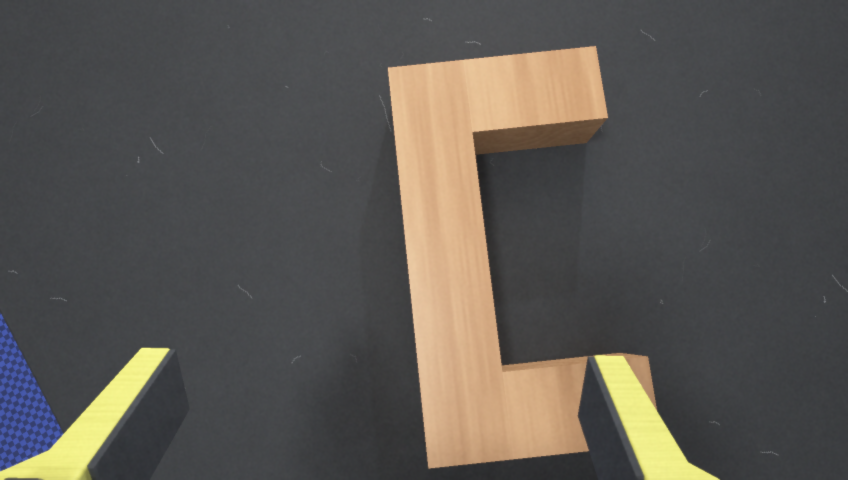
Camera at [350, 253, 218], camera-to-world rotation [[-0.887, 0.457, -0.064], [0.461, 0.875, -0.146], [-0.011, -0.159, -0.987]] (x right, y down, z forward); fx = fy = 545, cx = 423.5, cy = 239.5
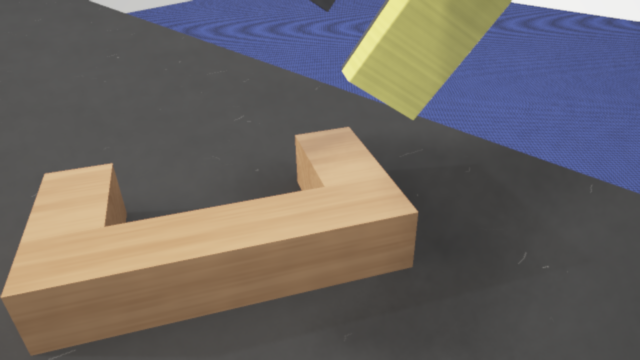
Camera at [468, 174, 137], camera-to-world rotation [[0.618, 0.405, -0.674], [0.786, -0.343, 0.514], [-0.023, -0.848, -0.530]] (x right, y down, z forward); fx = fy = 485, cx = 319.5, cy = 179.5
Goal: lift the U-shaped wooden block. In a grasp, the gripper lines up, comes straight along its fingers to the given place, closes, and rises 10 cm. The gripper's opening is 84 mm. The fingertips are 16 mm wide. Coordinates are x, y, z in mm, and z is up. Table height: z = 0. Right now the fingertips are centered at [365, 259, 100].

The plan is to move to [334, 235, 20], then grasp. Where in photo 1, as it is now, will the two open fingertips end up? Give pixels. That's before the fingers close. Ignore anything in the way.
[331, 259] and [560, 262]

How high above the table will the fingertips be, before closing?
20 mm

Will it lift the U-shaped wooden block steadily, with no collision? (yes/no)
yes

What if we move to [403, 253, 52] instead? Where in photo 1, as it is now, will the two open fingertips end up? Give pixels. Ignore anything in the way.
[130, 406] and [413, 412]

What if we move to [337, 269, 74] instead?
[343, 355] and [669, 360]

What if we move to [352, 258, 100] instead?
[235, 346] and [630, 352]

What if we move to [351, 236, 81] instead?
[233, 265] and [563, 270]

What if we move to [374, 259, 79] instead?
[184, 390] and [523, 396]

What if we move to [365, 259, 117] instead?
[143, 388] and [607, 396]

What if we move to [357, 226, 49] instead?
[239, 257] and [506, 261]

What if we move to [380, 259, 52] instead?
[208, 389] and [491, 394]
